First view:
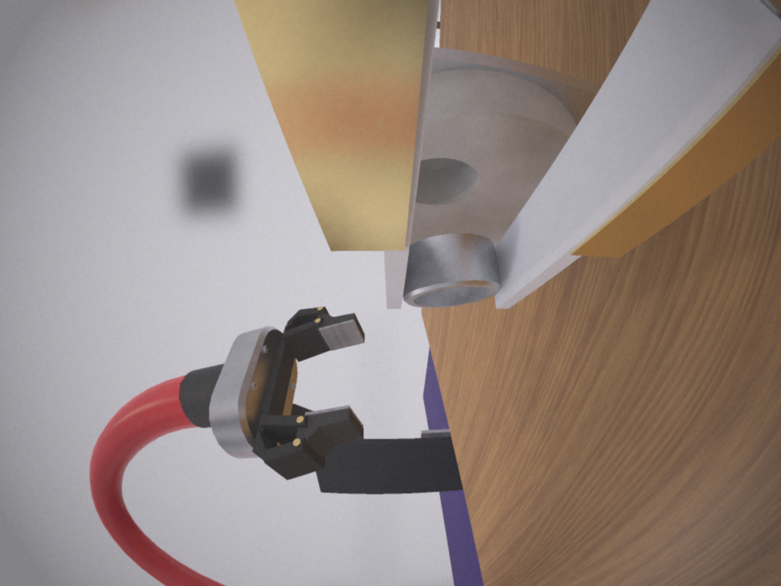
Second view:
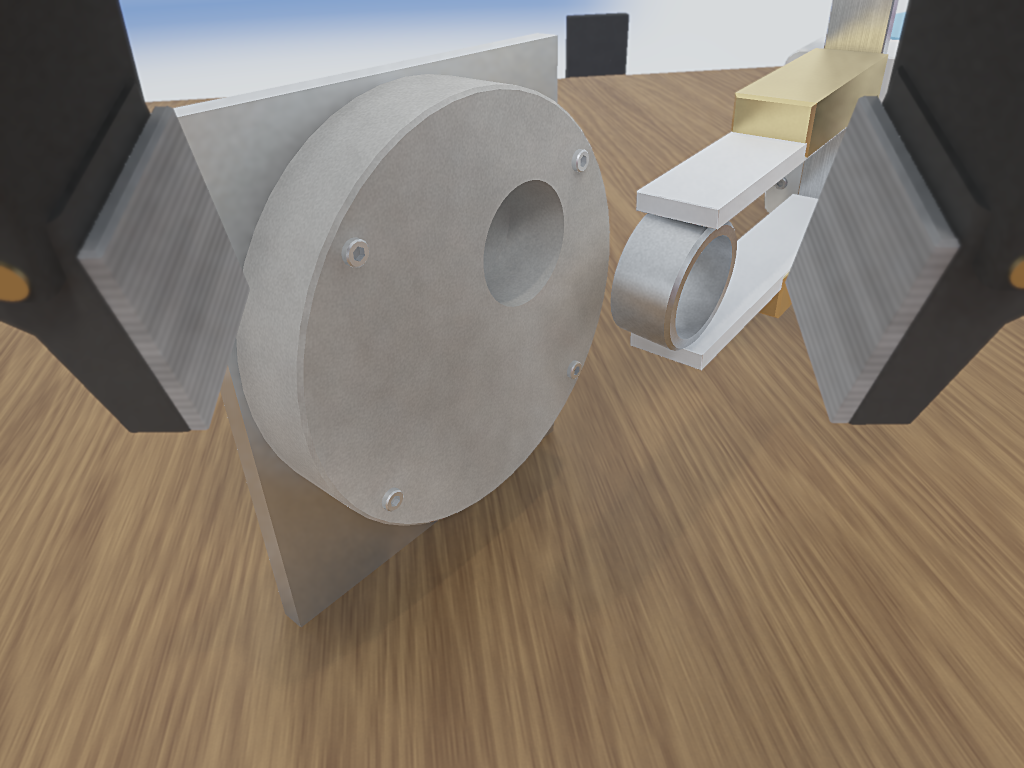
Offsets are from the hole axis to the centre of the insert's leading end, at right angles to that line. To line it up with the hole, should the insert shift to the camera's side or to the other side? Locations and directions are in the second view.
the camera's side
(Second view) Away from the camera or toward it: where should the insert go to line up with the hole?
Toward it
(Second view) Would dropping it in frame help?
Yes
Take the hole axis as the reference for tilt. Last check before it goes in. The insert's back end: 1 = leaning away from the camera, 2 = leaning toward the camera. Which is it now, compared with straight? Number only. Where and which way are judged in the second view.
1
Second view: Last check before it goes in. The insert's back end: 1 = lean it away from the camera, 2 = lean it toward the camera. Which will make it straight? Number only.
2
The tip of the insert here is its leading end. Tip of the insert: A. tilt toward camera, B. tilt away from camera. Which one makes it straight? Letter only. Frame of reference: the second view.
B
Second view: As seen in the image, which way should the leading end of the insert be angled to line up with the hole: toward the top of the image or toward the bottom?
bottom
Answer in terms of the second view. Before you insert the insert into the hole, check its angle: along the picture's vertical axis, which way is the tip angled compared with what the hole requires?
Up
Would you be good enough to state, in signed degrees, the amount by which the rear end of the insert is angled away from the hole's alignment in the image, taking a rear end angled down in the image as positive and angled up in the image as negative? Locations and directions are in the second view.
+4°
